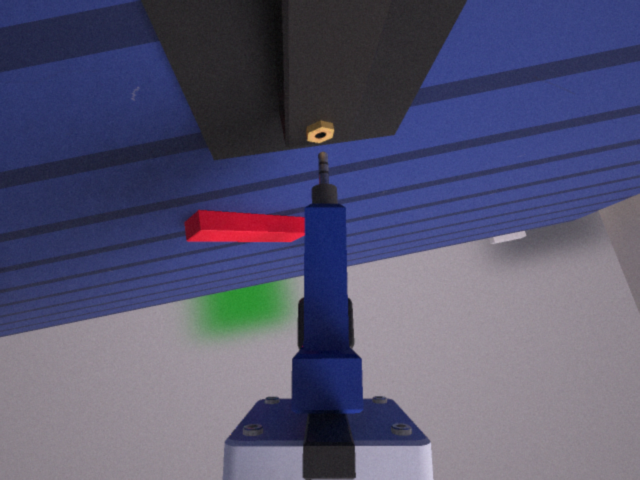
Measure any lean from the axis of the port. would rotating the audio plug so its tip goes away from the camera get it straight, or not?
no
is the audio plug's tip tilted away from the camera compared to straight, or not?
yes
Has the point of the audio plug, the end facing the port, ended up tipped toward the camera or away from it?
Away from it
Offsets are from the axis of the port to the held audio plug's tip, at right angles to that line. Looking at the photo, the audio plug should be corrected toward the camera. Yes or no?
Yes
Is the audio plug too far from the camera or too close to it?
Too far from the camera, by 5.1 mm.
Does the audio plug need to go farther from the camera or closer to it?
Closer to the camera, by 5.1 mm.
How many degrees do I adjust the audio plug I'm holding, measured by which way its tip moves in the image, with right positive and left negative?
-9°
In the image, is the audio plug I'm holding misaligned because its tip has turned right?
Yes
